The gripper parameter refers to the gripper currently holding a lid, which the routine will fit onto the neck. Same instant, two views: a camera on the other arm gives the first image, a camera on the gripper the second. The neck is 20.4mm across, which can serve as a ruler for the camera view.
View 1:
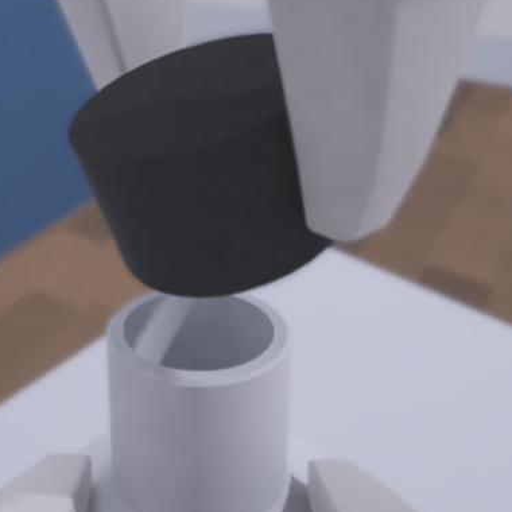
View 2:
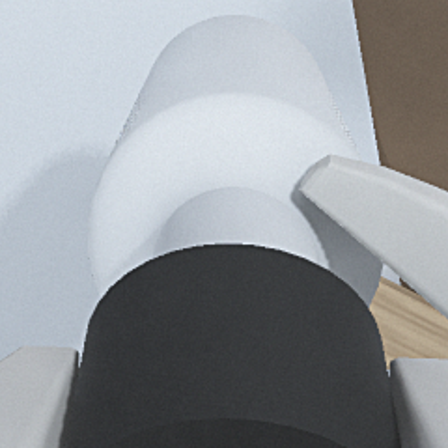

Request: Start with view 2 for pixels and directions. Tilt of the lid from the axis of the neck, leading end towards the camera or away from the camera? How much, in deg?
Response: Towards, 22°
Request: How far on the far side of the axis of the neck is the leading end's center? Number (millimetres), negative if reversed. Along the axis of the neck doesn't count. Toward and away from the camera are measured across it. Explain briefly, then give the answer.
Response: View 2: leading end at [232, 354], neck at [234, 341]
View 1: leading end at [233, 214], neck at [198, 326]
Let g be the gap along the axis, d the offset away from view 2's camera, and s the offset to the right in view 2
s ≈ -0.2 mm
In view 2 it looks 1.0 mm out along the axis: 0.46 g + 0.89 d = 1.0
In view 1 it looks 12.0 mm out along the axis: 0.86 g - 0.31 d - 0.4 s = 12.0
Solving: g = 12.0 mm, d = -5.1 mm
So: -5.1
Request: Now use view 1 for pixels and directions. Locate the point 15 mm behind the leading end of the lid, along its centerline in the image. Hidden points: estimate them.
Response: [193, 96]
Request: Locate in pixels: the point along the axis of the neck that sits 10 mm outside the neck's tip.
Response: [197, 242]
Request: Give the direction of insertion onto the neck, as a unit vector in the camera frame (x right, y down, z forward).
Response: [0.02, 0.97, 0.24]
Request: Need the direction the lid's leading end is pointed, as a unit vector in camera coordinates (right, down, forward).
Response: [0.32, 0.85, 0.42]
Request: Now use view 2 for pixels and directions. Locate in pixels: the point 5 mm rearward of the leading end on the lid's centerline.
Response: [232, 405]
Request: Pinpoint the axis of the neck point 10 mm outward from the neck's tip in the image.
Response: [234, 398]
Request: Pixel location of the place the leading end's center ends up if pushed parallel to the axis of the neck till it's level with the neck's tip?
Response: [233, 292]
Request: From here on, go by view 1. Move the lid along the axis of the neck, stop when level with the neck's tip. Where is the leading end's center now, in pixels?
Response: [232, 312]
